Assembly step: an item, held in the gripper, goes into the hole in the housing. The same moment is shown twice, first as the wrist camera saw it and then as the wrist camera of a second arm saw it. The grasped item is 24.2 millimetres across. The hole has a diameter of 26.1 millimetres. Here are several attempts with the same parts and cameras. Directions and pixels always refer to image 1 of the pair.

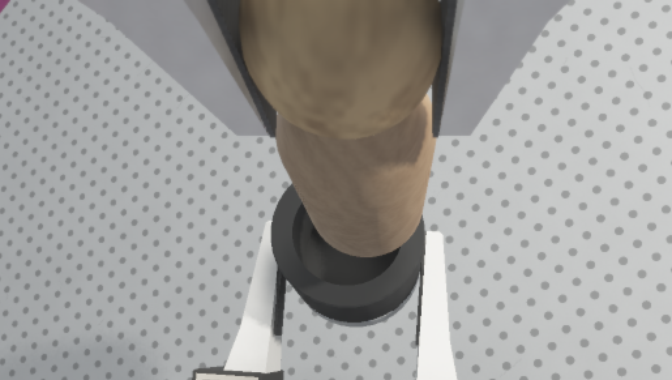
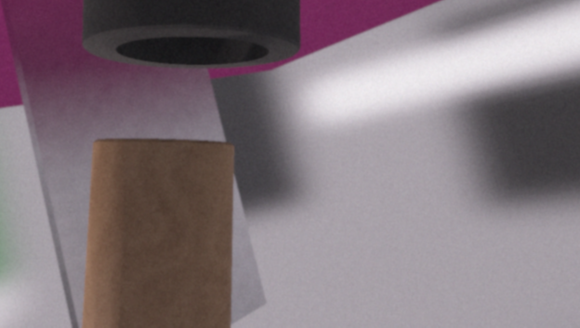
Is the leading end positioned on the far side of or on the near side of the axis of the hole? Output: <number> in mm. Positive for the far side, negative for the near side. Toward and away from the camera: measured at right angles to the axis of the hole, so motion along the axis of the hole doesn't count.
1

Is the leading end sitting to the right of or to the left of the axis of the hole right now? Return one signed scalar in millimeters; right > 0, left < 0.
5

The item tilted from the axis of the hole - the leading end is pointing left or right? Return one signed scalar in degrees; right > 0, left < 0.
0

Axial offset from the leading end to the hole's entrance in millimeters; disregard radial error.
15 mm

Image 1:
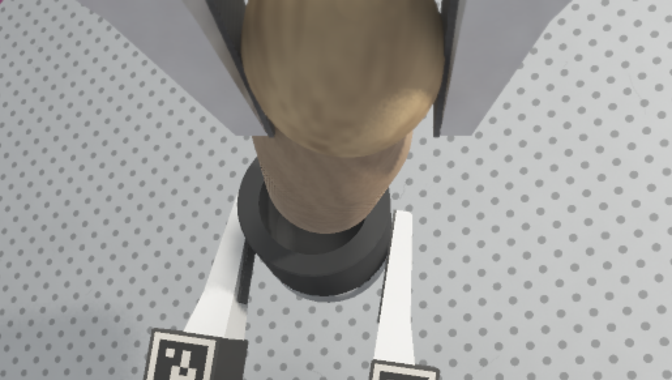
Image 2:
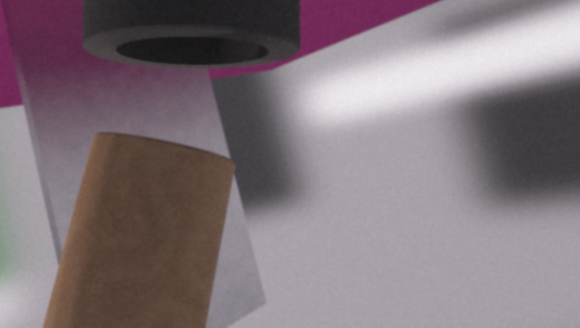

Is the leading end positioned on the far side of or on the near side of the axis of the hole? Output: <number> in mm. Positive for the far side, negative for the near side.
-2

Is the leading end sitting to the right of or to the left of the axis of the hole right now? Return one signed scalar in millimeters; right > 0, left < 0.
4

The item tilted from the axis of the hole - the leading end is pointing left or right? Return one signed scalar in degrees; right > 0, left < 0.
-5

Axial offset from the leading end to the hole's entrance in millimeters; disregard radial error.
16 mm
